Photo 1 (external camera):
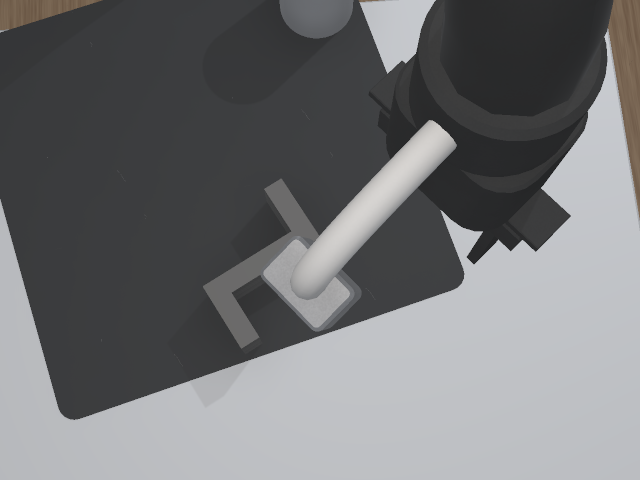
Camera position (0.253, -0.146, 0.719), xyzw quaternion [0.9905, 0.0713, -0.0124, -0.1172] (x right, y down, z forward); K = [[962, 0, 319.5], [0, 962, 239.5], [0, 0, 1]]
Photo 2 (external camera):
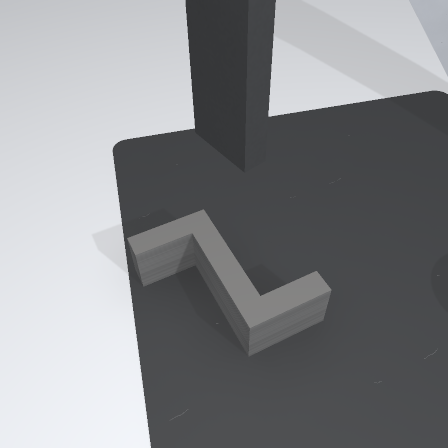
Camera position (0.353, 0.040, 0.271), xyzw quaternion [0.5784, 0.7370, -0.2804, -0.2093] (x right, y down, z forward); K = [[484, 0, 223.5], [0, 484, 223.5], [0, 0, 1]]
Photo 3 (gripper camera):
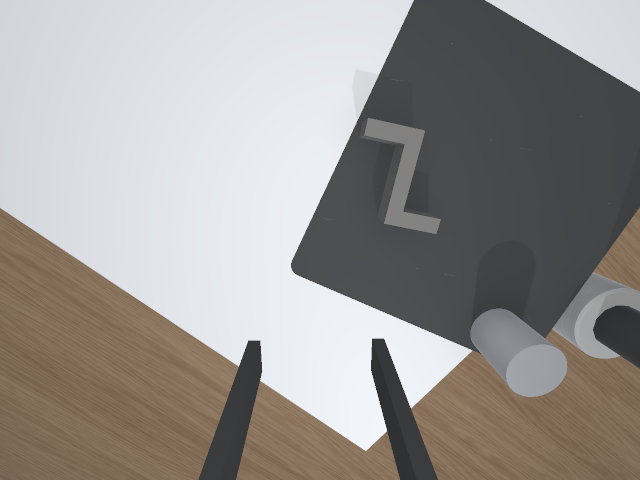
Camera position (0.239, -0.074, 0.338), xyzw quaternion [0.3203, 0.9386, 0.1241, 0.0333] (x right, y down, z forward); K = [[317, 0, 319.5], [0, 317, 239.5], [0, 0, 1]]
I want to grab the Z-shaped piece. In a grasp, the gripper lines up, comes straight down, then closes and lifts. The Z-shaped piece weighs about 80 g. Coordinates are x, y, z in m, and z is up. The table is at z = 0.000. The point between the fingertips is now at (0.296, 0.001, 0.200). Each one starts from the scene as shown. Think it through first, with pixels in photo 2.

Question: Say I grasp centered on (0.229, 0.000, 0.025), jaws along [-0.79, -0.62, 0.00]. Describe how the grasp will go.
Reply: Open fingertips: (198, 299) and (237, 379)
Their height above the table: 0.025 m
Way in: clear.
Between the pads: nothing. They close 0.007 m to the side of it.
Answer: The fingers miss it, and close on air.

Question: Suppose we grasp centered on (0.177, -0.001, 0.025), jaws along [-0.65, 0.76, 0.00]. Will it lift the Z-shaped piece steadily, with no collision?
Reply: Open fingertips: (196, 279) and (273, 248)
Their height above the table: 0.025 m
Way in: clear.
The fingers overlap it by 0.010 m from their tips.
Width at the pads: 0.014 m
Once gripped, the pads press on it head-on.
Weight: about 80 g
Center of mass: (224, 279), 0.002 m horizontally from the middle of where it's gripped
The pads can hold that.
Answer: Yes.

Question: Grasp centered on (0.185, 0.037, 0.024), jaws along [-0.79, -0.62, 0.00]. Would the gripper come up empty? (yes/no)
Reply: Open fingertips: (272, 254) and (316, 323)
Their height above the table: 0.024 m
Way in: clear.
The fingers overlap it by 0.011 m from their tips.
Width at the pads: 0.016 m
Once gripped, the pads press on it head-on.
Weight: about 80 g
Center of mass: (224, 279), 0.049 m horizontally from the middle of where it's gripped
The pads can hold that.
Answer: no
